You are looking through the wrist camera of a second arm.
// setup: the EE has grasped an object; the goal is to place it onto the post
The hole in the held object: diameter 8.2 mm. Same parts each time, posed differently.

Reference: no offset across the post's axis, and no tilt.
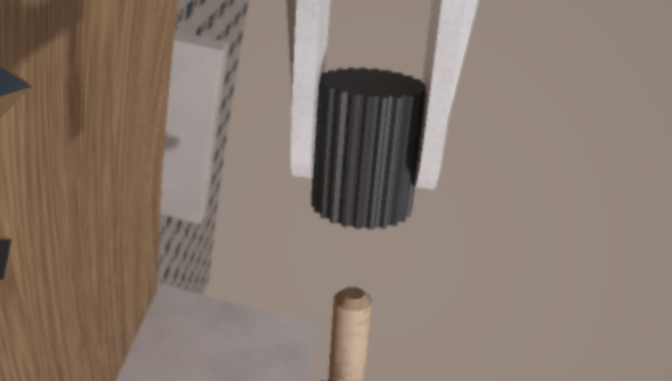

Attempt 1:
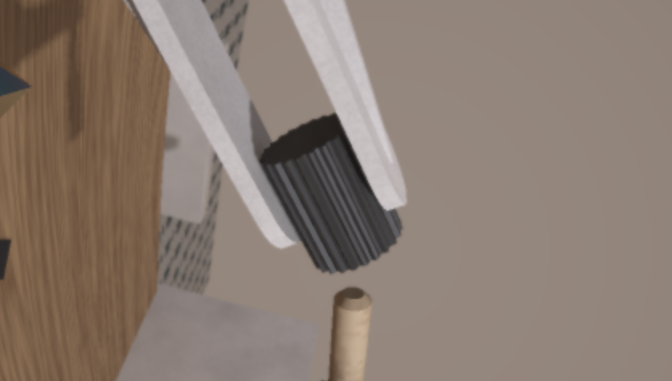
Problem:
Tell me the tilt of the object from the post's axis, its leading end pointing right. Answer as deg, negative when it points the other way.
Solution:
28
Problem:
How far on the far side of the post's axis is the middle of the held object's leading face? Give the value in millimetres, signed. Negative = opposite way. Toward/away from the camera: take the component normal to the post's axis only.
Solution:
1.3
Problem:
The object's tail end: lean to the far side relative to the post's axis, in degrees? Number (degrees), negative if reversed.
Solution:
-1

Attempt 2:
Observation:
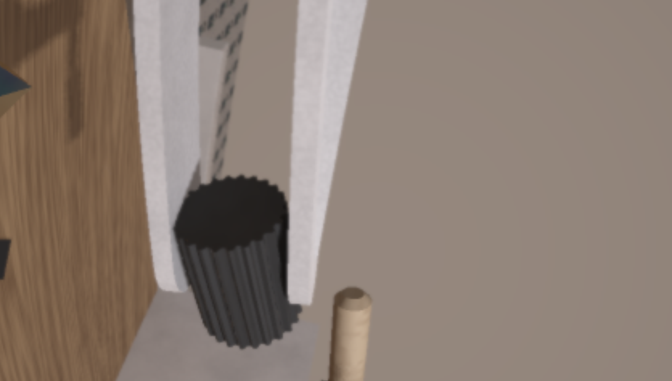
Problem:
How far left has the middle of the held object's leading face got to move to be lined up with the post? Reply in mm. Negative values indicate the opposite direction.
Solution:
-19.5
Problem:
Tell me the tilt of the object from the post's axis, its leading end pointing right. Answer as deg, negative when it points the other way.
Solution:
7
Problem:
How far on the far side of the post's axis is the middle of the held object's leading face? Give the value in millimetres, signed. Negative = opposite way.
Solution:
-10.4
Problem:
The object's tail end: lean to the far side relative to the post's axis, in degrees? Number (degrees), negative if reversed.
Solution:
-13

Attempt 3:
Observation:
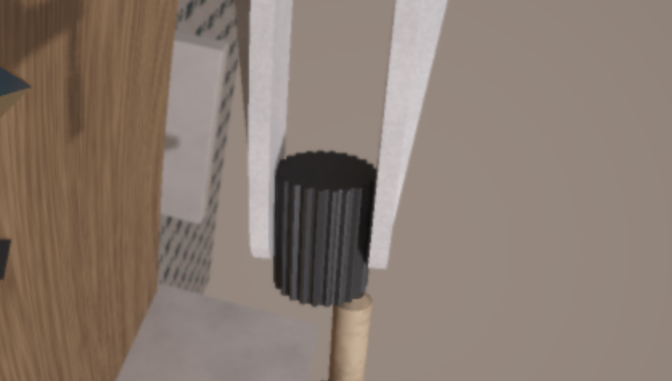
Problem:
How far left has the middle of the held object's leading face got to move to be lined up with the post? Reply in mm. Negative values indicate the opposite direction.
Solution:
-6.8
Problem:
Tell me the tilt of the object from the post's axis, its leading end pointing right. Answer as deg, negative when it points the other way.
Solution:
0
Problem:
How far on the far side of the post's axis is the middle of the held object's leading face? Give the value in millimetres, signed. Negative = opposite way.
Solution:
0.0
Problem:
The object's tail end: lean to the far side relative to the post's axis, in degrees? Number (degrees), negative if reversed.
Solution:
0

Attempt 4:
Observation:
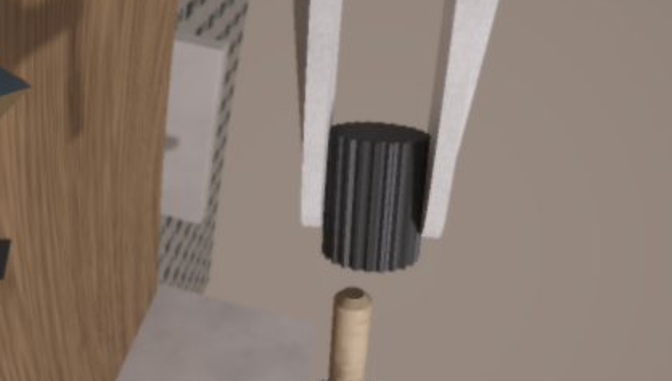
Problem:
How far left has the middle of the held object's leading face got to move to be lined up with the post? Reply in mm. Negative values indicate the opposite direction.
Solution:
2.6
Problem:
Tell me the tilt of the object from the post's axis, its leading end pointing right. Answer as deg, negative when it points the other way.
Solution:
1
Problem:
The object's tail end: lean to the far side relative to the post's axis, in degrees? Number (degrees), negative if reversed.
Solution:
8

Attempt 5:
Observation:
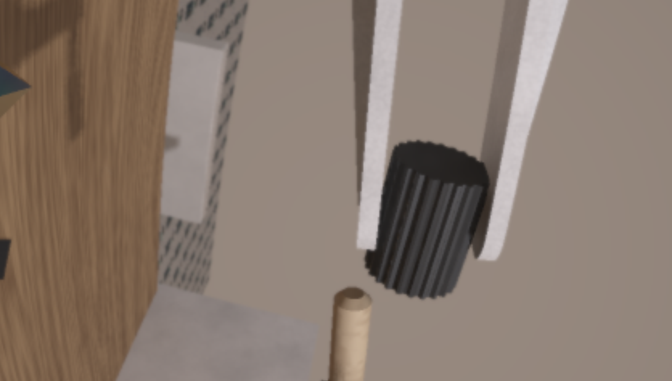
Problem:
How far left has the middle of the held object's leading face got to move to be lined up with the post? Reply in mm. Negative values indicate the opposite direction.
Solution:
10.8
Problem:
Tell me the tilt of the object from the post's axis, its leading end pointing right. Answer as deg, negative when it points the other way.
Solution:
-8
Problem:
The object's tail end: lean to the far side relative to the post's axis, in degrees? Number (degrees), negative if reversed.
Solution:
0

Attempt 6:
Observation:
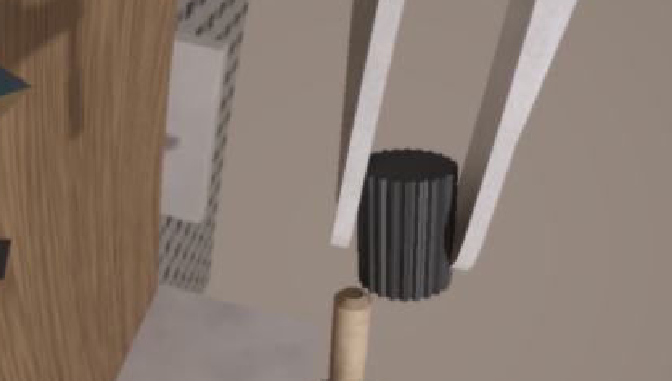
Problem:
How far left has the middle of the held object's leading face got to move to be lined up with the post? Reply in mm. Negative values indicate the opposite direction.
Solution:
9.9
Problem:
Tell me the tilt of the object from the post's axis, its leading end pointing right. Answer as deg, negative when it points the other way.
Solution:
5
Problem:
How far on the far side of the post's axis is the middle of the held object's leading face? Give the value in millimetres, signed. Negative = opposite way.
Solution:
1.7
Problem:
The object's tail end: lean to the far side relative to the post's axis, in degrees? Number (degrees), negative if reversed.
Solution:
2
